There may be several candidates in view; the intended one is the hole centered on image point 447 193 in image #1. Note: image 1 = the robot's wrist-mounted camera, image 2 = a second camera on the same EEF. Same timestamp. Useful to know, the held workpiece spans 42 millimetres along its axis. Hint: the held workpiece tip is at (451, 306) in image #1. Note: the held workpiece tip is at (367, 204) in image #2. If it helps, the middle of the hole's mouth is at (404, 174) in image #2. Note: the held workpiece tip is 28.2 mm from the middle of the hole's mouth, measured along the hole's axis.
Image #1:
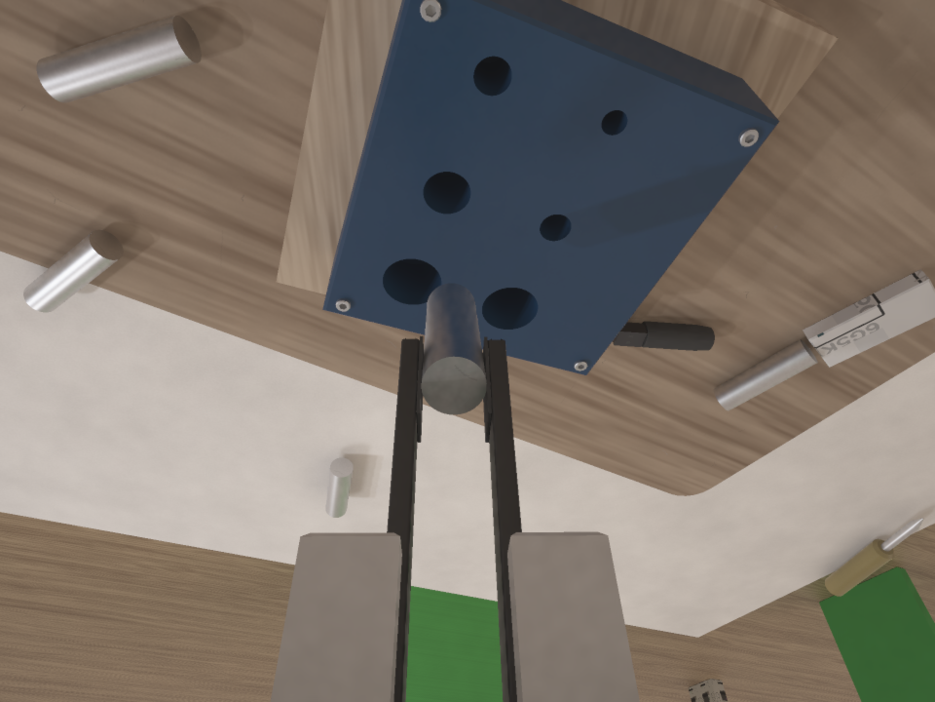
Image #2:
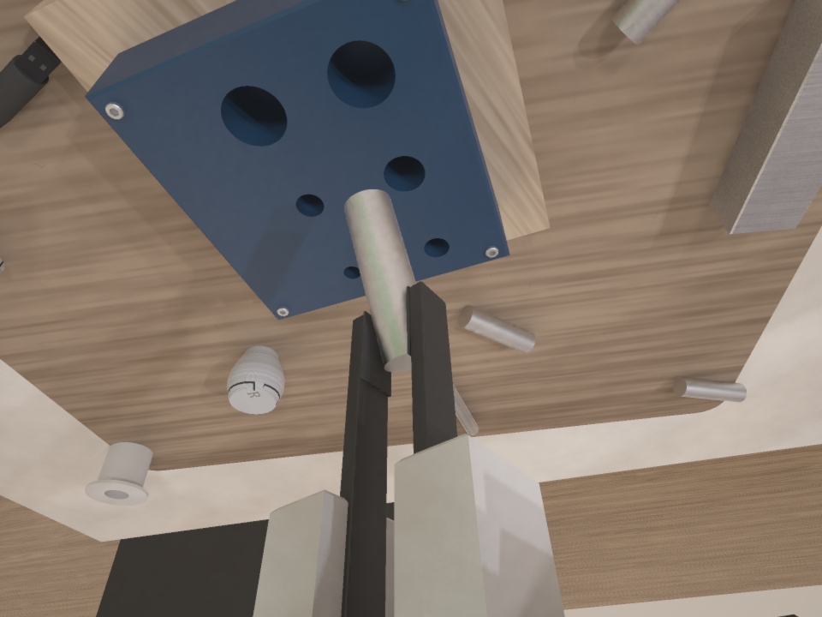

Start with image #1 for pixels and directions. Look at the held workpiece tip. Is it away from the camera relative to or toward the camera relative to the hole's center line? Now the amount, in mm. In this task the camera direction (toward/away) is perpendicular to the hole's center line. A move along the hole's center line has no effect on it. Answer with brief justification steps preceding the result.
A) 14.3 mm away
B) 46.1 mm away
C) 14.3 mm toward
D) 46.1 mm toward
Image #1: tip at (451, 306), hole at (447, 193)
Image #2: tip at (367, 204), hole at (404, 174)
Let g be the gap along the axis, d the offset away from image #1's camera, and s the offset to the right in image #1
s ≈ 1.1 mm
In image #1 it looks 26.7 mm out along the axis: 0.51 g + 0.86 d - 0.01 s = 26.7
In image #2 it looks 6.9 mm out along the axis: 0.56 g - 0.66 d + 0.5 s = 6.9
Solving: g = 28.2 mm, d = 14.3 mm
Final answer: A
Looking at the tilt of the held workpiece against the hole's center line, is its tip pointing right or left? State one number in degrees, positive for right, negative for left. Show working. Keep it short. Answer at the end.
Tip at (451, 306)
30 mm back along its center line: (453, 358)
If it were straight, that would be at (451, 401)
The difference has a component of 1.4 px right
At about 4.9 px/mm, that's 1.4 / 4.9 = 0.3 mm
Its back end leans asin(0.3 / 30) = 1° that way, so its tip points left
Final answer: -1
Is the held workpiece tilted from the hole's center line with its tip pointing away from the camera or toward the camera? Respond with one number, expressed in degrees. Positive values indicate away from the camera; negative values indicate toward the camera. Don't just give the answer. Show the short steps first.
If it were straight, the held workpiece would be seen about 41° from end-on
It's seen about 20° from end-on
Its back end leans 41 - 20 = 21° toward the camera, so its tip points away from the camera
Final answer: 21
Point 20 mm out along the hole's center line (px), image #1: (446, 238)
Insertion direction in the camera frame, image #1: [-0.02, -0.71, 0.70]
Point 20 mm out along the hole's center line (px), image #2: (406, 216)
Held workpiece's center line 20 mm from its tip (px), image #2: (386, 273)
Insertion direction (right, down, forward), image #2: [-0.04, -0.75, 0.66]
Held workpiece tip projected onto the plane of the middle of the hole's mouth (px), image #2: (369, 143)
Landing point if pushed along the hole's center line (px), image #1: (451, 239)
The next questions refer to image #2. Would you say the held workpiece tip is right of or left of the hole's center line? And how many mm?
10.1 mm left
